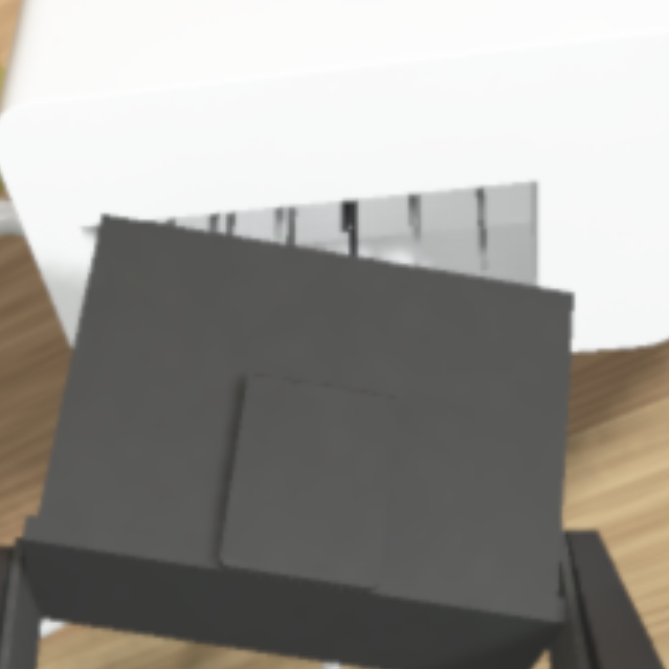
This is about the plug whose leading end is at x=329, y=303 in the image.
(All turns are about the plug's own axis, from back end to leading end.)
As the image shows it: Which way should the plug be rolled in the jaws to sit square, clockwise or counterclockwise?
counterclockwise
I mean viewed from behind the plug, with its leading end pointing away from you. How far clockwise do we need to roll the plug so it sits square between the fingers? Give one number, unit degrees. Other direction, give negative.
-7
